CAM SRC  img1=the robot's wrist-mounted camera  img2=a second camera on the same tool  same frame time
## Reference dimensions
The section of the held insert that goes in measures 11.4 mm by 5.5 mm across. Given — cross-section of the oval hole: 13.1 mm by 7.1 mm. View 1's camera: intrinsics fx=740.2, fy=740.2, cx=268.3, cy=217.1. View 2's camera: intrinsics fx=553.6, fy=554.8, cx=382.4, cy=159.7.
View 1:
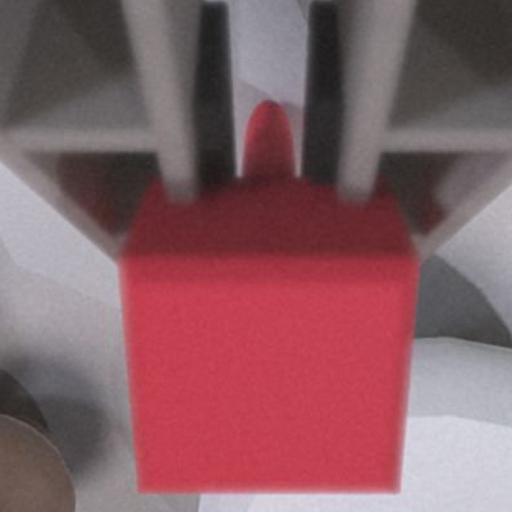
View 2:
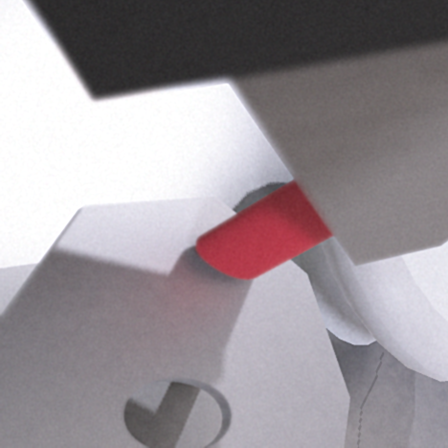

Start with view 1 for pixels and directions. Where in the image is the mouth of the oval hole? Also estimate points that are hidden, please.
(114, 97)
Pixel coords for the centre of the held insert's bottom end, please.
(268, 147)
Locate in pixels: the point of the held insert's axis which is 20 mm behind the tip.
(268, 213)
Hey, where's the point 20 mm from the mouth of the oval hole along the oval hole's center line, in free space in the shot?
(44, 129)
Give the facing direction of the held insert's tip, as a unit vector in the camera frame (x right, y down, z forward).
[0.00, -0.38, 0.92]
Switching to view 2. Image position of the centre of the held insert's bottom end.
(226, 259)
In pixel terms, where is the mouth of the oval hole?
(182, 414)
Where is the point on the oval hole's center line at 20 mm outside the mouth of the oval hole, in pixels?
(332, 362)
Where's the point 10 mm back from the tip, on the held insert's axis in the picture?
(287, 224)
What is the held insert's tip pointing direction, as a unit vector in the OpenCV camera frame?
[-0.83, 0.48, 0.29]
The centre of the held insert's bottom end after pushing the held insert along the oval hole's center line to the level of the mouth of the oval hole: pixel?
(222, 261)
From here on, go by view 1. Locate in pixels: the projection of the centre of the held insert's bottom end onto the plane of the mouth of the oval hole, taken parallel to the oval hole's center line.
(269, 146)
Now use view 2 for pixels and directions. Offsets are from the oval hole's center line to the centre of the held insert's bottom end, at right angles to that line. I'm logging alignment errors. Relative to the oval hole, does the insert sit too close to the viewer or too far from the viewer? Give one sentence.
It sits too far from the viewer.
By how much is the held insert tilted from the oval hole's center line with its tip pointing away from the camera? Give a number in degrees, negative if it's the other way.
-7
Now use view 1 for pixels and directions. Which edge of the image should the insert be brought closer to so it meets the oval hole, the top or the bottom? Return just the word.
top
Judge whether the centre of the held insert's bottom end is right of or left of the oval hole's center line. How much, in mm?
18 mm right
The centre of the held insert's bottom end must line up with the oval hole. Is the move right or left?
Left
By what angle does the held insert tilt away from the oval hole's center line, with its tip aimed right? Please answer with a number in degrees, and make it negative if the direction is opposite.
-7
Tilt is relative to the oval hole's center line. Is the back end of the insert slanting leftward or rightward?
It slants rightward.
